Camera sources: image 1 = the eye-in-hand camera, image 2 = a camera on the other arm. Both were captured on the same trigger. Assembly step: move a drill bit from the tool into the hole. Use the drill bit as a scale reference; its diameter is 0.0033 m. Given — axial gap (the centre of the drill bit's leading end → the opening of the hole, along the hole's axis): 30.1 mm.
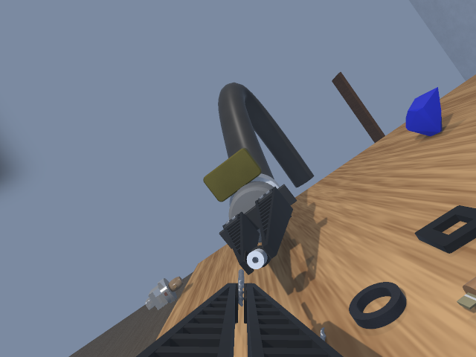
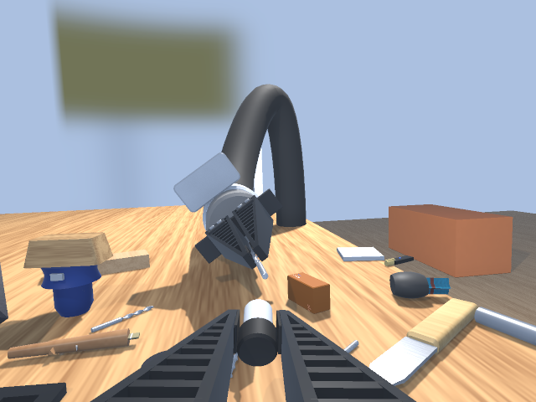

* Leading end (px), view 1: (241, 271)
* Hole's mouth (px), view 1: (255, 260)
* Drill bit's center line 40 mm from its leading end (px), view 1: (241, 295)
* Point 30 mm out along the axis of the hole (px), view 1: (245, 267)
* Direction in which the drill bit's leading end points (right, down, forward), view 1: [0.01, 0.04, 1.00]
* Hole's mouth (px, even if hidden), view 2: (258, 311)
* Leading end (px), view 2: (265, 276)
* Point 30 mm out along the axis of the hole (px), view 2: (258, 275)
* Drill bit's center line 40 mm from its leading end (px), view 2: (254, 255)
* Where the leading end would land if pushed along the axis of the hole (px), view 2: (265, 312)
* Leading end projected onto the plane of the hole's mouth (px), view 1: (252, 263)

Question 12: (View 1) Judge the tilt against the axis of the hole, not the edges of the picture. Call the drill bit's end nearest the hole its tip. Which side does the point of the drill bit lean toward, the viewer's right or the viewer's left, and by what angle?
The viewer's left, 14°

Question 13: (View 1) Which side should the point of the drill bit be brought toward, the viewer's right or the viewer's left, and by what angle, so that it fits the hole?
The viewer's right, 14°

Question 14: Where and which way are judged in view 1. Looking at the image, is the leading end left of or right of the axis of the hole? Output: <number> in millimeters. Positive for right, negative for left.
-2

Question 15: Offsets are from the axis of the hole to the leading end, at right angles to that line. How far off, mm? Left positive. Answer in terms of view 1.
2 mm

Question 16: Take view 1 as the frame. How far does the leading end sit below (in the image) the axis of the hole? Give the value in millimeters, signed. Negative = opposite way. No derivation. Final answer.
+2

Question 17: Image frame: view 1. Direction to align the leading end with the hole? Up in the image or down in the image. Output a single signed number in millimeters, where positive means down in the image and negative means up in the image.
-2

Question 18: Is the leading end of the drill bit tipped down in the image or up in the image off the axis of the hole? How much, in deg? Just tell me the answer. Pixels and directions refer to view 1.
Up, 4°

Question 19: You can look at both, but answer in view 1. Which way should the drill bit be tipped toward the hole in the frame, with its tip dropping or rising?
dropping
